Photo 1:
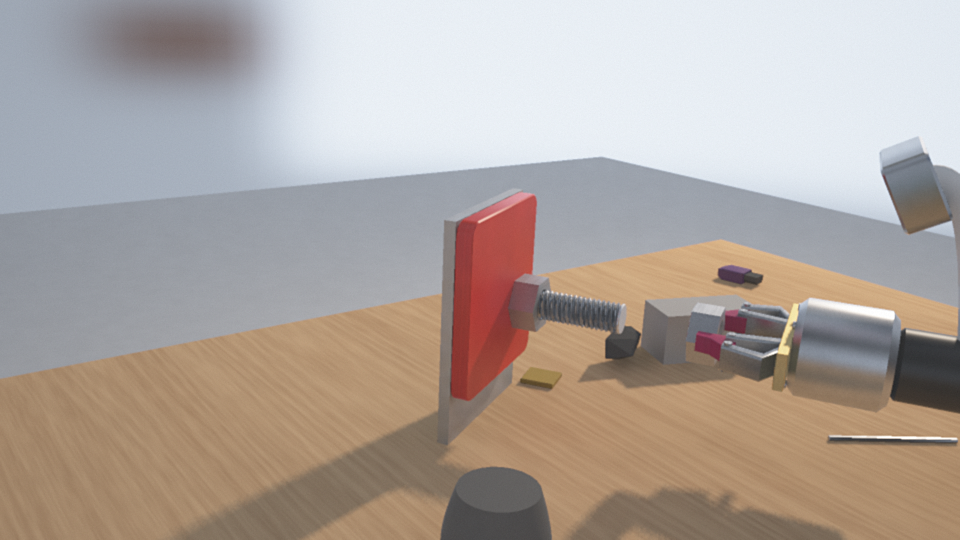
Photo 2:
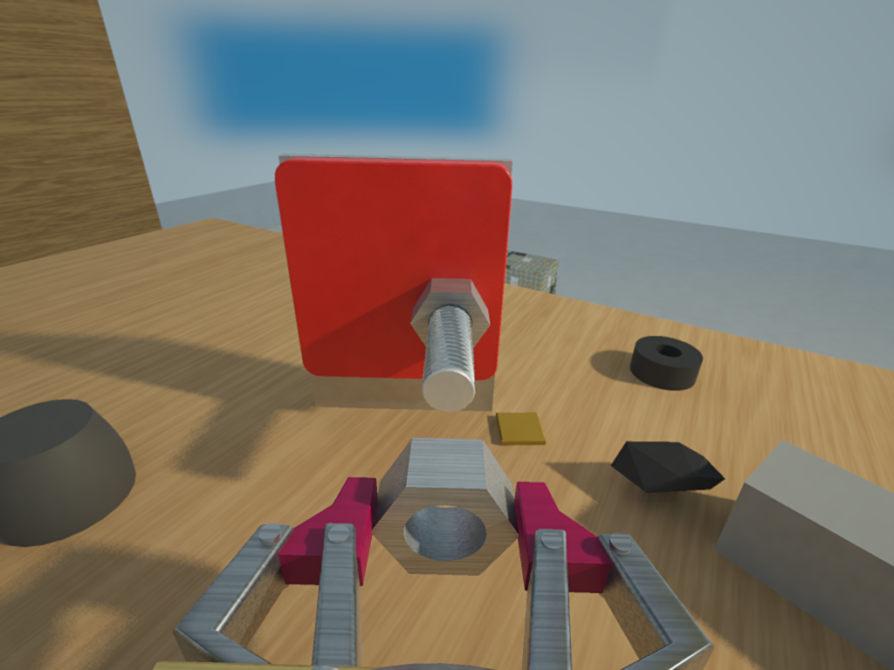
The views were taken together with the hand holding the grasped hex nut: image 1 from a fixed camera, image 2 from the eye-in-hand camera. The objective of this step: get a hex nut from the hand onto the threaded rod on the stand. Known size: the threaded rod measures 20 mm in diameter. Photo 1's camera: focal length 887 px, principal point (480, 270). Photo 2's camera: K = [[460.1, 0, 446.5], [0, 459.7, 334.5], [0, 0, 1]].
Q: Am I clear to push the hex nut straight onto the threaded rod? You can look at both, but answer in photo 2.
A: Yes. It's lined up and straight, so guide it straight on.
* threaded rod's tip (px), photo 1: (622, 319)
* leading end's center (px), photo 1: (691, 331)
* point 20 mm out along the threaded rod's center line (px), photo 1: (654, 324)
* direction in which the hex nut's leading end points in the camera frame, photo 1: [-0.91, -0.16, 0.37]
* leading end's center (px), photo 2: (446, 482)
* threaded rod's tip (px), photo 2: (448, 392)
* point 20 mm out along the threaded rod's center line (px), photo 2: (447, 428)
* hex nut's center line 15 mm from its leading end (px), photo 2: (445, 527)
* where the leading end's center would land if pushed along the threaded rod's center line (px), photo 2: (448, 391)
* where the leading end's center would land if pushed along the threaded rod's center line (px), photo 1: (622, 319)
